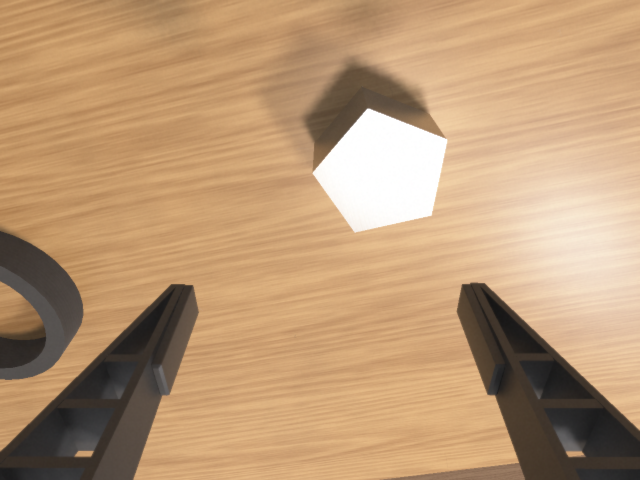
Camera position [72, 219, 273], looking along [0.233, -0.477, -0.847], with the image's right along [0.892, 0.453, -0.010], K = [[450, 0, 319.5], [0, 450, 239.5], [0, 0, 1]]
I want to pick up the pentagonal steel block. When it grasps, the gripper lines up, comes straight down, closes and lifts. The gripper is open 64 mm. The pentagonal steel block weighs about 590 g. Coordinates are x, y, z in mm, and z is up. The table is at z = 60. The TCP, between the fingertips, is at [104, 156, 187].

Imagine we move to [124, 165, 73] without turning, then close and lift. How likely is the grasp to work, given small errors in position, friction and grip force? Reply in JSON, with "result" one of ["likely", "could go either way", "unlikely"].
{"result": "could go either way"}

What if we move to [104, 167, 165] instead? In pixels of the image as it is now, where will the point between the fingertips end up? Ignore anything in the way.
[344, 220]

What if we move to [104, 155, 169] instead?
[324, 259]
